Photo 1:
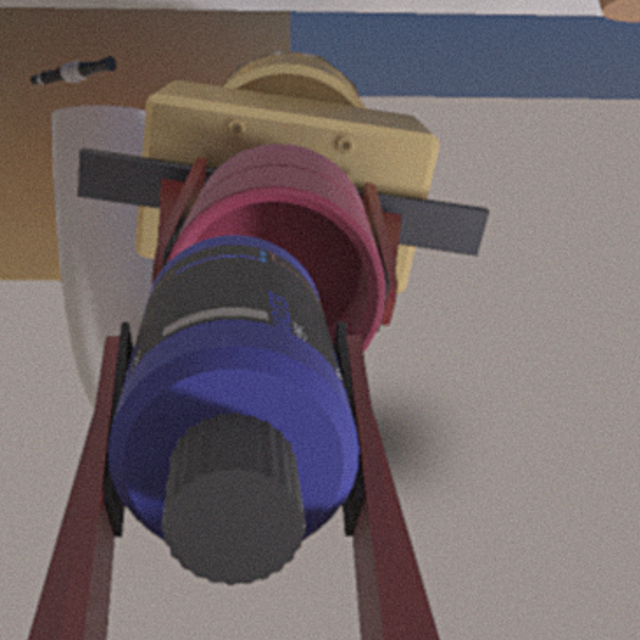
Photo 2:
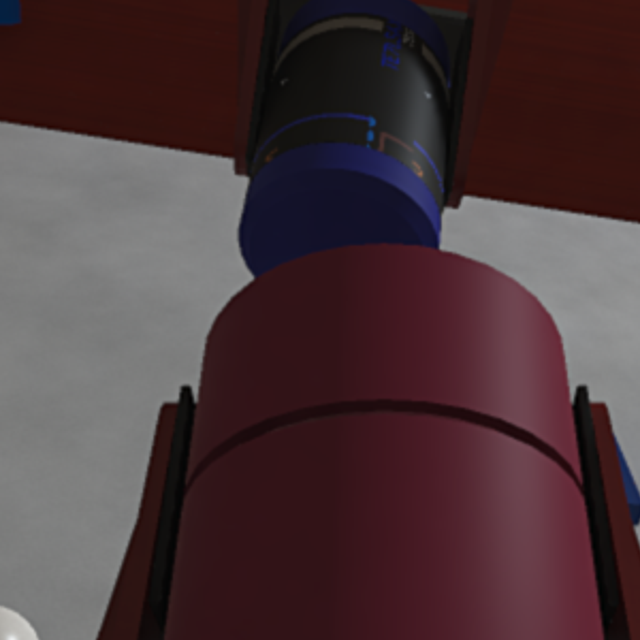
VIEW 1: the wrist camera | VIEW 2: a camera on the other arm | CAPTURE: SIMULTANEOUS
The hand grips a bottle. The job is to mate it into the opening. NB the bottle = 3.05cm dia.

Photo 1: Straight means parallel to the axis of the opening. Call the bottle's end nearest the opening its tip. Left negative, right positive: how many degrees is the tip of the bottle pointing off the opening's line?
-4°
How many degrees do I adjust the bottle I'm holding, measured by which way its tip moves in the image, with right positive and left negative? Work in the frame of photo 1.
4°
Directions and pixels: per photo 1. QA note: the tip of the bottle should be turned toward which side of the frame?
Right
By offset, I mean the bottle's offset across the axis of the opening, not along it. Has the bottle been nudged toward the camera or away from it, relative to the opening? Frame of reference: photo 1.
Toward it
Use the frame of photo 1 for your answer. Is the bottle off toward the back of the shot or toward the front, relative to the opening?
Toward the front
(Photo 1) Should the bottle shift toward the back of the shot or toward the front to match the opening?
Toward the back
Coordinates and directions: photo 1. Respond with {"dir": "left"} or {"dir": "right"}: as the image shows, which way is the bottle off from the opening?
{"dir": "left"}
